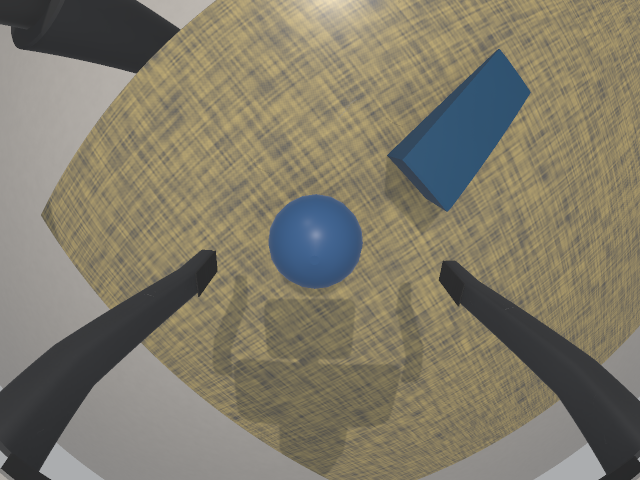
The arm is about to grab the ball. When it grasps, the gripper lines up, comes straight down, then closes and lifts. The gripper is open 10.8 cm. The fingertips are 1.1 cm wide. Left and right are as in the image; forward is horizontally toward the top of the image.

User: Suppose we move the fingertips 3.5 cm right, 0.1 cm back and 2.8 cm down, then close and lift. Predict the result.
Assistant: A finger hits the ball on the way in.

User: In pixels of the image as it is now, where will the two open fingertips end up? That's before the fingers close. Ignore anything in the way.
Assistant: (294, 242) and (474, 250)

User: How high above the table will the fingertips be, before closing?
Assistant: 3.7 cm
